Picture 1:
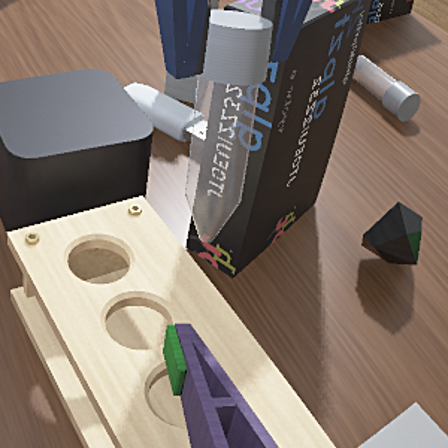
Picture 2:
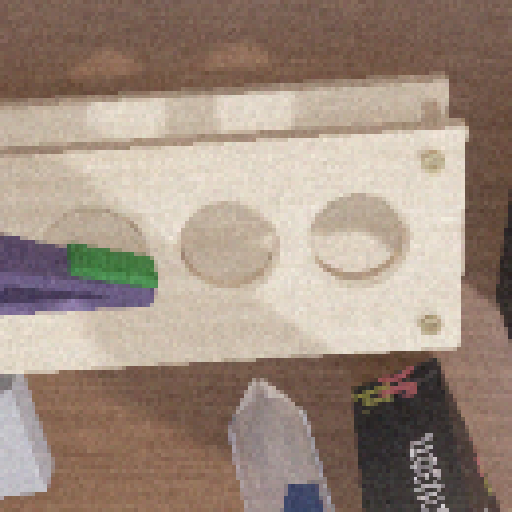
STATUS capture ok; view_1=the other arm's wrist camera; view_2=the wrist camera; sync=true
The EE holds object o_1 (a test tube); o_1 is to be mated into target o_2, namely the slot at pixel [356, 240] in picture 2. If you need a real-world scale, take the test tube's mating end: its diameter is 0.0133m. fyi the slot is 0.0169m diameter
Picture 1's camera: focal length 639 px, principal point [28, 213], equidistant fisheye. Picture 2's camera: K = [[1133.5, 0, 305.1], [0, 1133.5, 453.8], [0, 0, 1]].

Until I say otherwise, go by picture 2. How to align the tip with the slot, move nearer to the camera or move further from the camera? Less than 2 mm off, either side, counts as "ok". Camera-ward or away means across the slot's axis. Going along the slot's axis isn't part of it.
Nearer
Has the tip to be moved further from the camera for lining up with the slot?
No
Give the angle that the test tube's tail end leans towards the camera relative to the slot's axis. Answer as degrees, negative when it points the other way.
-4.1
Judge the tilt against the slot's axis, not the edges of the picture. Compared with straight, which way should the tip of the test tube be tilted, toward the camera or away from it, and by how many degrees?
Away from the camera, 4.1°
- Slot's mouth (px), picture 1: [99, 258]
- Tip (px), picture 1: [206, 238]
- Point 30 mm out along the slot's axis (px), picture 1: [105, 167]
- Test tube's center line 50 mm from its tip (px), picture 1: [233, 35]
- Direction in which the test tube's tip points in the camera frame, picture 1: [0.01, 0.86, 0.52]
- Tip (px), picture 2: [258, 386]
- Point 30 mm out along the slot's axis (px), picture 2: [368, 326]
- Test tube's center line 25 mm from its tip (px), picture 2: [281, 479]
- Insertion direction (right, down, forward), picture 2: [-0.02, -0.60, 0.80]
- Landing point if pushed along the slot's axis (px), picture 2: [259, 338]
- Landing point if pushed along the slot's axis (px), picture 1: [195, 285]
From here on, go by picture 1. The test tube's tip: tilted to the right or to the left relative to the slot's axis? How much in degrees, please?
Right, 1.6°
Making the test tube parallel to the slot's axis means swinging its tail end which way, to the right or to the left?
Right
